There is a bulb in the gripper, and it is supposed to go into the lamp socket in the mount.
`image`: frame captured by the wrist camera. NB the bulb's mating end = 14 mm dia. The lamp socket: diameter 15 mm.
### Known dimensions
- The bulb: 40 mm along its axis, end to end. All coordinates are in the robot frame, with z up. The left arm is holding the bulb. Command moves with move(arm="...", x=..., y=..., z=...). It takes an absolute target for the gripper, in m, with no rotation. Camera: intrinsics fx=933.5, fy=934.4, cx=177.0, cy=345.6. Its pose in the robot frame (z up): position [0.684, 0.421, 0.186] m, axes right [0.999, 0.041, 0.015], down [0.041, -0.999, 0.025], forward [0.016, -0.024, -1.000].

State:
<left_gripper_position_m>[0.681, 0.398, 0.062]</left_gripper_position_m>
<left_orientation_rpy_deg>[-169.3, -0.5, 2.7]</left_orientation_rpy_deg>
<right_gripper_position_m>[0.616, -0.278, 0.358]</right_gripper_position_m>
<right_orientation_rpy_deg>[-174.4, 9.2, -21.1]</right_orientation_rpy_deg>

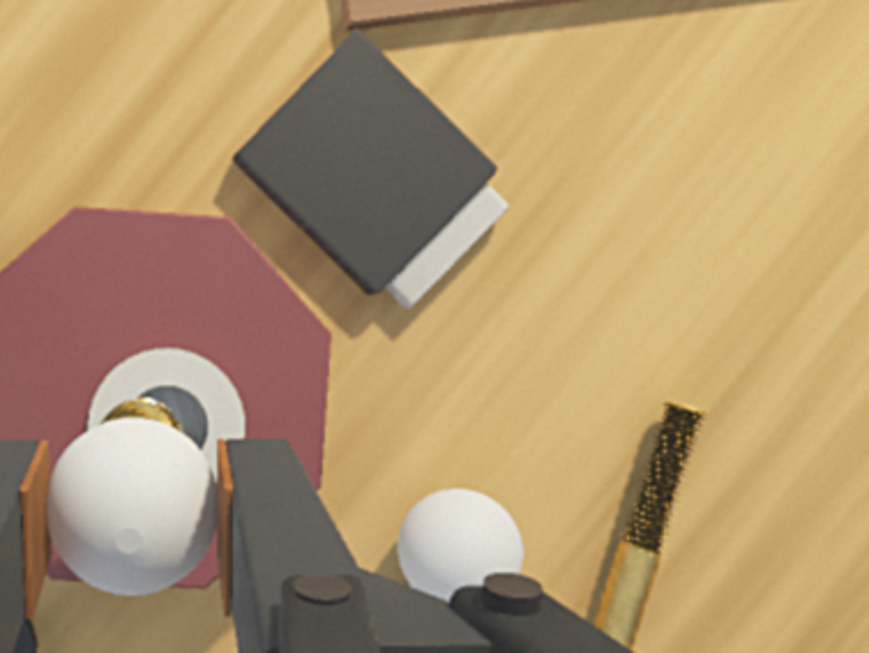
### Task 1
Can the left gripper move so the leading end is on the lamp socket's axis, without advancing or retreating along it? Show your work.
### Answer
Now at [0.681, 0.398, 0.062]
Move by [0.004, 0.000, 0.000]
x: 0.681 + 0.004 = 0.685
y: 0.398 + 0.000 = 0.398
z: 0.062 + 0.000 = 0.062
Answer: move(arm="left", x=0.685, y=0.398, z=0.062)
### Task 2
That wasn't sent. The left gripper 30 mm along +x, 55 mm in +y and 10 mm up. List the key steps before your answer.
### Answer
Now at [0.681, 0.398, 0.062]
Move by [0.030, 0.055, 0.010]
x: 0.681 + 0.030 = 0.711
y: 0.398 + 0.055 = 0.453
z: 0.062 + 0.010 = 0.072
Answer: move(arm="left", x=0.711, y=0.453, z=0.072)
